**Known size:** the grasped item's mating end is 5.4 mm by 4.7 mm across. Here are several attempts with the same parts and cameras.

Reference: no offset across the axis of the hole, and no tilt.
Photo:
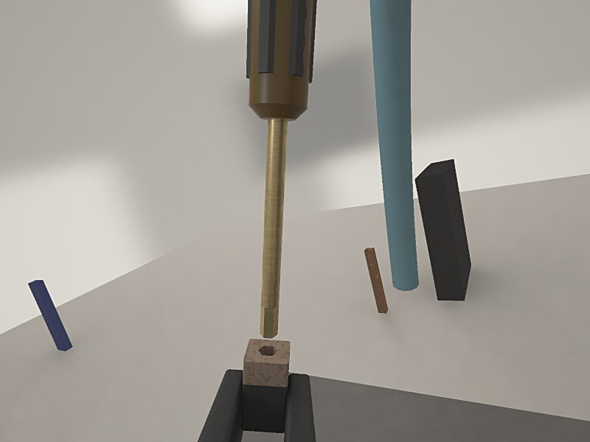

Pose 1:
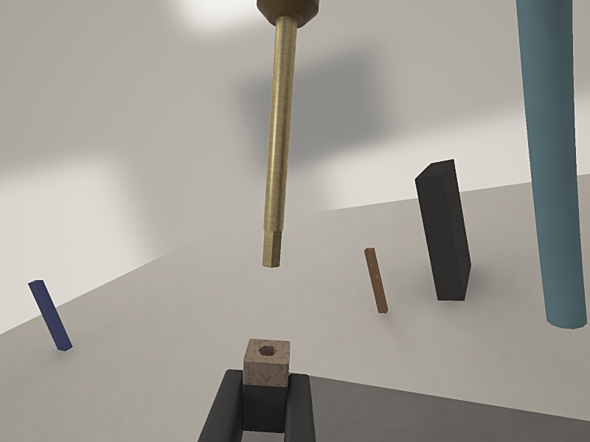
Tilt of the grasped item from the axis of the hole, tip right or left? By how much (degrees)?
Left, 1 degree

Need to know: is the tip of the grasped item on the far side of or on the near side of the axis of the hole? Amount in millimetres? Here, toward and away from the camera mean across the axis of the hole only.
Near side, 5.8 mm

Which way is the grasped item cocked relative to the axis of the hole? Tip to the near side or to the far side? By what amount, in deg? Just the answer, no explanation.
Near side, 4 degrees

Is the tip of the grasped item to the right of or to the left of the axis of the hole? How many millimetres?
Left, 0.2 mm

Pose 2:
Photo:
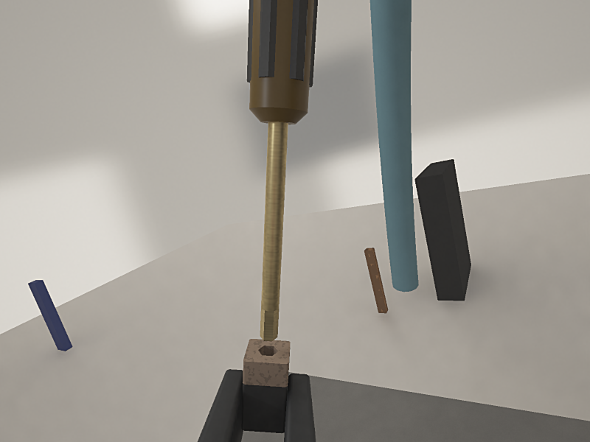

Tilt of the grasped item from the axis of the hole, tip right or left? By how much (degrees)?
0 degrees

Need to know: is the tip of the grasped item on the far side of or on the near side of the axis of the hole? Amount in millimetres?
Far side, 0.1 mm

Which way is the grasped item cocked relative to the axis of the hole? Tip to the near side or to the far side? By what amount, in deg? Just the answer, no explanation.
0 degrees

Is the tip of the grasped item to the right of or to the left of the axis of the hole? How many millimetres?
Right, 0.1 mm

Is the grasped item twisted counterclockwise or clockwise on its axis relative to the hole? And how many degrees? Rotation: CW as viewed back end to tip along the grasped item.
0 degrees

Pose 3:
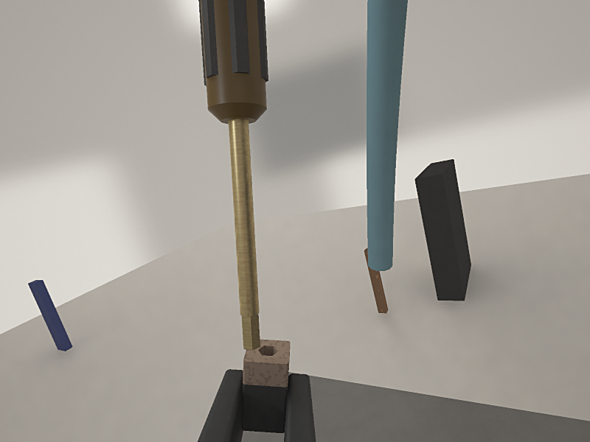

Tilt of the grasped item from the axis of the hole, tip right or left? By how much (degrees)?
Right, 5 degrees

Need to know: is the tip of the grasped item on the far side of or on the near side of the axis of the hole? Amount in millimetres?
Near side, 5.9 mm

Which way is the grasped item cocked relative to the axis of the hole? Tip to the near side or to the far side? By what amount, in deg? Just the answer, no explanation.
Near side, 6 degrees

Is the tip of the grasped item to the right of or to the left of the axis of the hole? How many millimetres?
Left, 4.9 mm

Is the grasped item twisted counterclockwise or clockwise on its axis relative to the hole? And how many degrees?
Clockwise, 17 degrees

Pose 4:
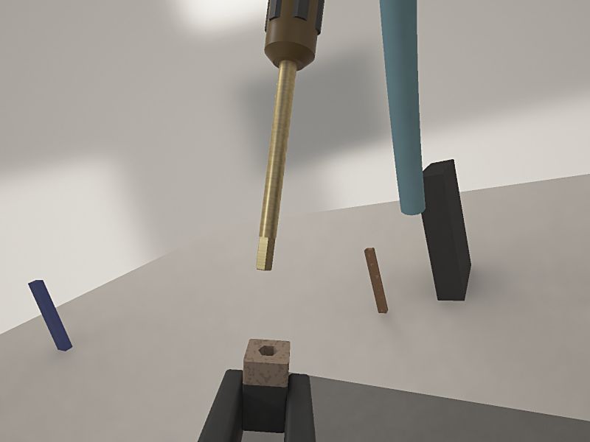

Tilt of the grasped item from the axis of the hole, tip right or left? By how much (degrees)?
Left, 5 degrees

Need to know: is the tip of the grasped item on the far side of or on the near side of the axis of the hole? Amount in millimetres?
Far side, 4.8 mm

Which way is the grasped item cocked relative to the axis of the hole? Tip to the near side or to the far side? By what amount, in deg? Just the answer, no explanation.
Near side, 11 degrees

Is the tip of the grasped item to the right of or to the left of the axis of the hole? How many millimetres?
Left, 2.4 mm

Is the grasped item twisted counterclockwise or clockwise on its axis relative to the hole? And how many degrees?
Clockwise, 20 degrees

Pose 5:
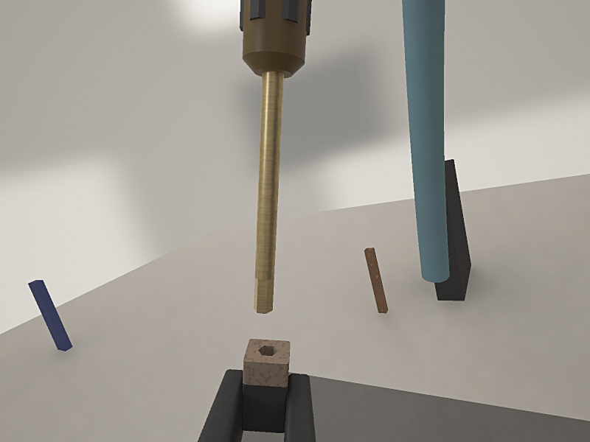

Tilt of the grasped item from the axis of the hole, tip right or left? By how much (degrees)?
0 degrees

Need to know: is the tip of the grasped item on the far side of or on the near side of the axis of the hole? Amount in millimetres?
Near side, 5.4 mm

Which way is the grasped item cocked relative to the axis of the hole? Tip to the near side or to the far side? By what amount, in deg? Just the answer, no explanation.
Near side, 2 degrees

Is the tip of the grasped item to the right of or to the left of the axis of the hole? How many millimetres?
Left, 1.9 mm

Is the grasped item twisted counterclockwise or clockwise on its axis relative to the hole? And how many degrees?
Clockwise, 5 degrees

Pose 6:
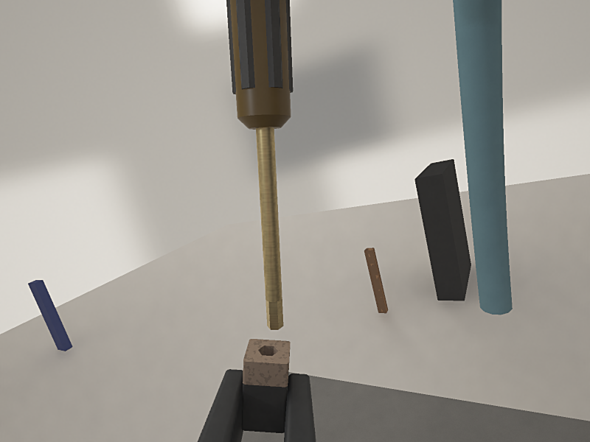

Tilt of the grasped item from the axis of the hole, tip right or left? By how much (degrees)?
Right, 5 degrees

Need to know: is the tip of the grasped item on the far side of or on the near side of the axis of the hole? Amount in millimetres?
Far side, 8.2 mm

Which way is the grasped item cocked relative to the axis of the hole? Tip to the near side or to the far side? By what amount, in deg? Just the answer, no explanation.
0 degrees

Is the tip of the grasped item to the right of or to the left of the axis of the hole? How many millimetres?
Right, 2.0 mm

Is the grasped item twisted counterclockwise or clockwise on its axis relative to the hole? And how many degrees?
Clockwise, 3 degrees

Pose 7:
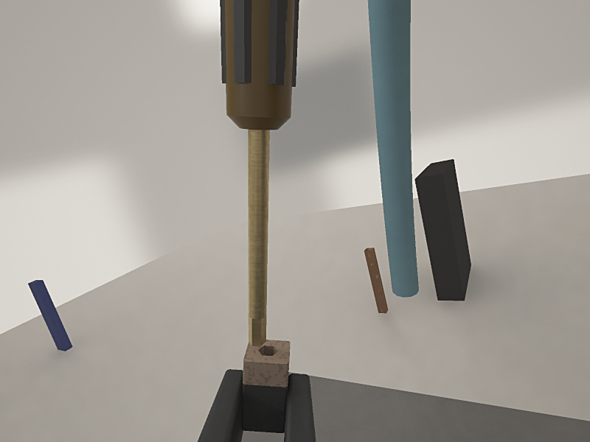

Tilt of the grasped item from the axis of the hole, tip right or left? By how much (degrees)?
Right, 1 degree

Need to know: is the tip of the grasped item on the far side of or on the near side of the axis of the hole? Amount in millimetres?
Far side, 0.5 mm

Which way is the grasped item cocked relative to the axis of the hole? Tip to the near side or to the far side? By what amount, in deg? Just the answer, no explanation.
Far side, 8 degrees

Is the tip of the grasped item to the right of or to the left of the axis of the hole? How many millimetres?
Left, 3.4 mm

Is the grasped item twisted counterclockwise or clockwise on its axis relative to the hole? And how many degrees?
Counterclockwise, 1 degree
